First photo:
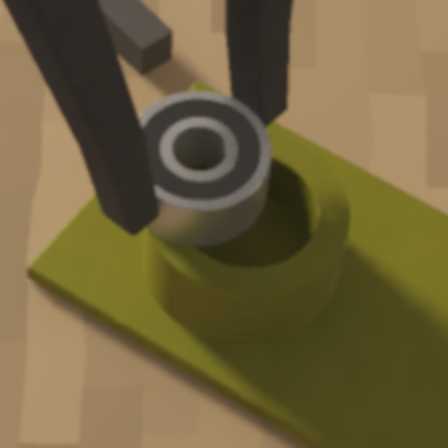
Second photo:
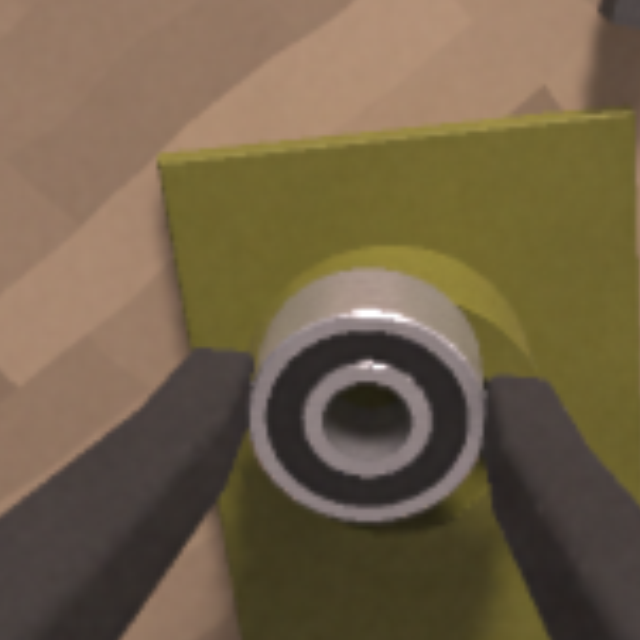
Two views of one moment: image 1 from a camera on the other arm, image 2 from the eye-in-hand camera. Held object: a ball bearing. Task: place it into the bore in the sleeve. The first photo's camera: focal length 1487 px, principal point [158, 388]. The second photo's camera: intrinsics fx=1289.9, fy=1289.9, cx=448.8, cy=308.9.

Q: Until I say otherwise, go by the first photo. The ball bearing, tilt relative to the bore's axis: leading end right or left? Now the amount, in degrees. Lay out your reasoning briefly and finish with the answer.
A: Leading end at [196, 186]
10 mm back along its center line: [198, 157]
If it were straight, that would be at [199, 154]
The difference has a component of 0.2 px left
At about 5.23 px/mm, that's 0.2 / 5.23 = 0.0 mm
Its back end leans asin(0.0 / 10) = 0° that way
So: 0°
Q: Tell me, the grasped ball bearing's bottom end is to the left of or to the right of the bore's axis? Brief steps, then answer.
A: Leading end at [196, 186], bore at [247, 208]
Gap along the axis ≈ 1.1 mm
Pushed straight in, it lands at [196, 190]
Its miss has a component of 52.8 px left
Scale that way ≈ 5.07 px/mm
Offset = 52.8 / 5.07 = 10.4 mm
So: Left
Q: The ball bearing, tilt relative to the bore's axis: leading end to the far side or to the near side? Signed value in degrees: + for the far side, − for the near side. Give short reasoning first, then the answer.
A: If it were straight, the ball bearing would be seen about 38° from end-on
It's seen about 34° from end-on
Its back end leans 38 - 34 = 4° to the near side, so its leading end points to the far side
So: +4
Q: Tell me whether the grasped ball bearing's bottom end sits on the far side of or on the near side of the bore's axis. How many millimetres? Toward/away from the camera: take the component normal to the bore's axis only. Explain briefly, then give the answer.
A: The first photo: leading end at [196, 186], bore at [247, 208]
The second photo: leading end at [370, 371], bore at [395, 440]
Let g be the gap along the axis, d the offset away from the first photo's camera, and s the offset to the right in the first photo
s ≈ -10.4 mm
In the first photo it looks 3.1 mm out along the axis: 0.61 g + 0.8 d + 0.02 s = 3.1
In the second photo it looks -8.9 mm out along the axis: 0.47 g - 0.43 d + 0.77 s = -8.9
Solving: g = 1.1 mm, d = 3.3 mm
So: Far side, 3.3 mm
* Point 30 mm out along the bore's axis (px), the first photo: [260, 108]
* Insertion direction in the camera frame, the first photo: [-0.03, 0.50, 0.87]
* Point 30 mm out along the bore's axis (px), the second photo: [409, 571]
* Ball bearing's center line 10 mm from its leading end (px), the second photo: [368, 409]
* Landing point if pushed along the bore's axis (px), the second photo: [370, 367]
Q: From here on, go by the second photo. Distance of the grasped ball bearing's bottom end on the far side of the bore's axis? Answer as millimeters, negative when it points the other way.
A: -10.7
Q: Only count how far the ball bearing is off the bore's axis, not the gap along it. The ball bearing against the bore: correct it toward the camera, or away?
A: away
